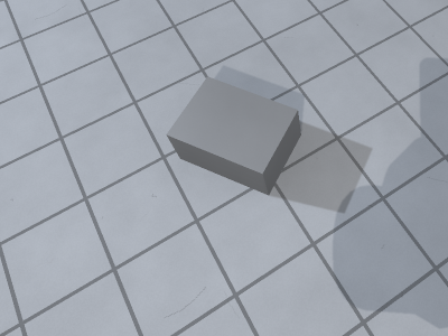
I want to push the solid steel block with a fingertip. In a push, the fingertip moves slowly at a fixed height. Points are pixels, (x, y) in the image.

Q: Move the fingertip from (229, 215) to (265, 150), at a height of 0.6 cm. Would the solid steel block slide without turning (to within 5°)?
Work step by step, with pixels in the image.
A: In the image, it goes mostly up.
The center of mass is at (237, 134). Projected to the push's height, it's at (239, 141).
The push's line passes right of the center of mass.
Pushing up, right of the center of mass, turns it counterclockwise.
Answer: No
